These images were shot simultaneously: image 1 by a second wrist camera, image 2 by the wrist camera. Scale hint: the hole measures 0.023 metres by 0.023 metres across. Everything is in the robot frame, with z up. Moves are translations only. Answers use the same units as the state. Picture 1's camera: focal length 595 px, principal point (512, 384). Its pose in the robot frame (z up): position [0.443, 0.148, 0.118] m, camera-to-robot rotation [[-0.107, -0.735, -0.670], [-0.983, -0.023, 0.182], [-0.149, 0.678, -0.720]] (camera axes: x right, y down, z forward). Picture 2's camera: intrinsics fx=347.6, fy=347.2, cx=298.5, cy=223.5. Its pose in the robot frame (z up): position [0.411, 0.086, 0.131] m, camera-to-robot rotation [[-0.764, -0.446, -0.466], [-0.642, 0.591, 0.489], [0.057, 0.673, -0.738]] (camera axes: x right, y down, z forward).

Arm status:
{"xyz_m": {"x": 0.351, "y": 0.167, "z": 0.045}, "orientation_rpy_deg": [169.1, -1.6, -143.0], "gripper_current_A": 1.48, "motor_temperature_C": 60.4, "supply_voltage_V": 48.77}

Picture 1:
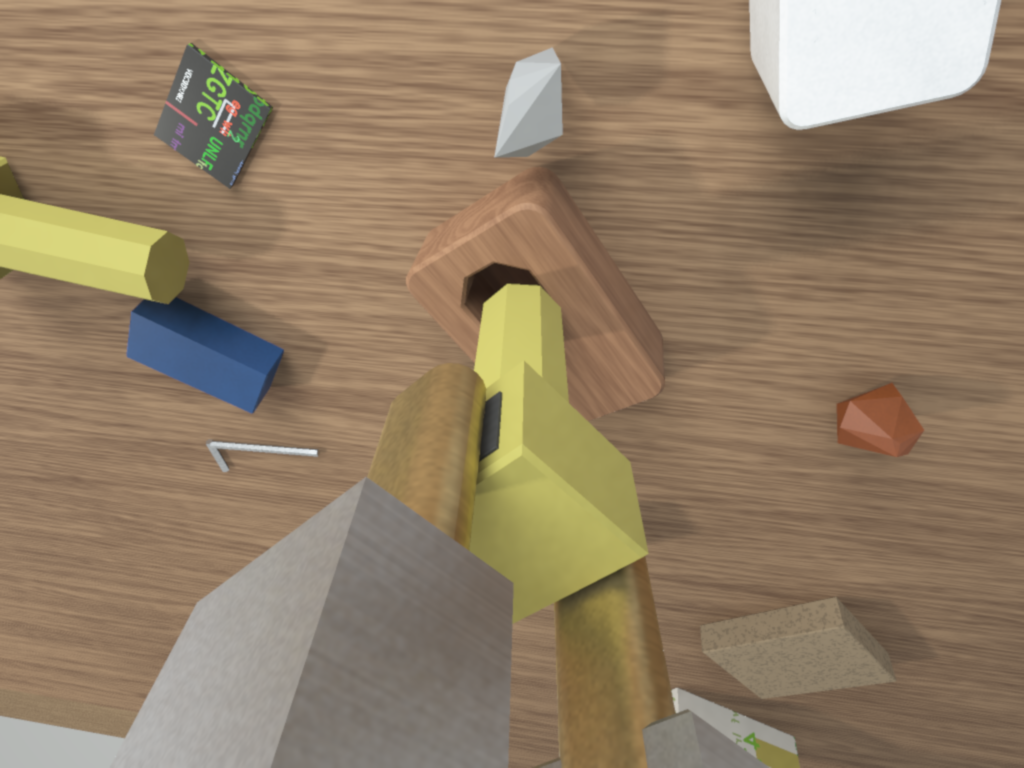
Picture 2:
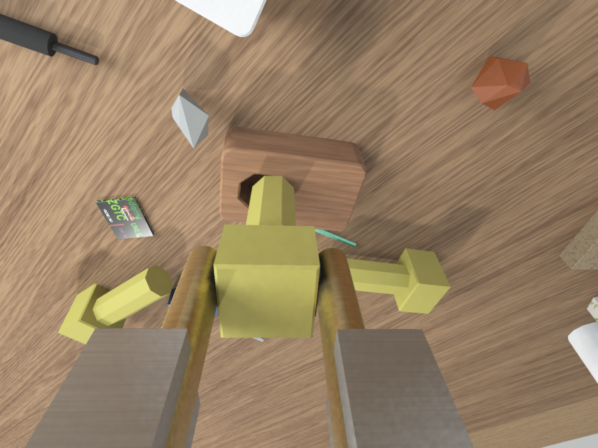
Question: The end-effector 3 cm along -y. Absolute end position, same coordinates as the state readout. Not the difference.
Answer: {"x": 0.351, "y": 0.137, "z": 0.045}
